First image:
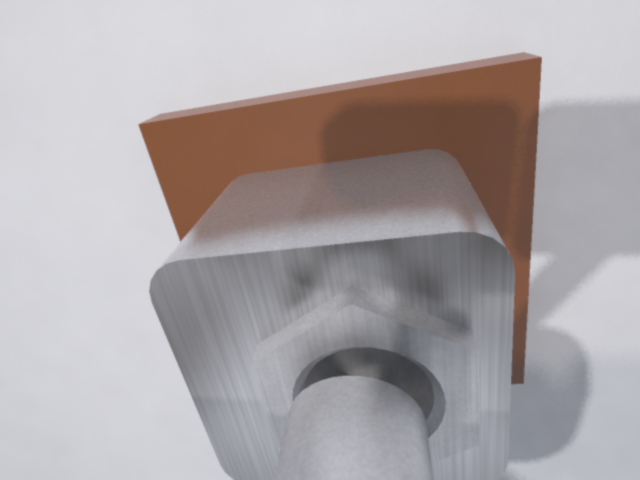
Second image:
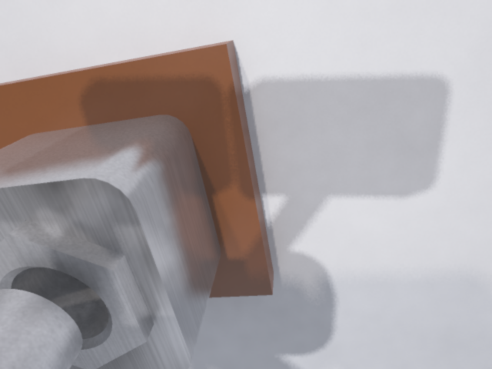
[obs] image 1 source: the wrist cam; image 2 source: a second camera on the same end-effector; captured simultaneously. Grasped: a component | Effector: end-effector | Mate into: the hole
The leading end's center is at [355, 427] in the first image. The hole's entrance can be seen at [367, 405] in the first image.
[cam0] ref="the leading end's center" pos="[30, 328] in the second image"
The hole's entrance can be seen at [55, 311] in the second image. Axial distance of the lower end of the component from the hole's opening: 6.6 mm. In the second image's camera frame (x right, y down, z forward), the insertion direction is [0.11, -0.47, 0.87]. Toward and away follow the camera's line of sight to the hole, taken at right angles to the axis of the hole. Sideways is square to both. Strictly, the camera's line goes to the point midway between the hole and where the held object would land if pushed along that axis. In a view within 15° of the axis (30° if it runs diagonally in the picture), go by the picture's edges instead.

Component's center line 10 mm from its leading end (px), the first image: [353, 475]
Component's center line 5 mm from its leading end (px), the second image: [16, 345]
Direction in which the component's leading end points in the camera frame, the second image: [0.11, -0.46, 0.88]
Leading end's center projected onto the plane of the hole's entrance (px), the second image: [47, 308]
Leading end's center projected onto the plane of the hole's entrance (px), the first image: [357, 401]
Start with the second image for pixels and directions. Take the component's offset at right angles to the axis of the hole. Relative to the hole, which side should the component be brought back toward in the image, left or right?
Right
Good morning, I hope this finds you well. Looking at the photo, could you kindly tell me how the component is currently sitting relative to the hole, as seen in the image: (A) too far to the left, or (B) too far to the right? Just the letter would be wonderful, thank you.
A
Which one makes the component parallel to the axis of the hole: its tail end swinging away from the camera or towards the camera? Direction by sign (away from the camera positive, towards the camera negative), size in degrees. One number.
1
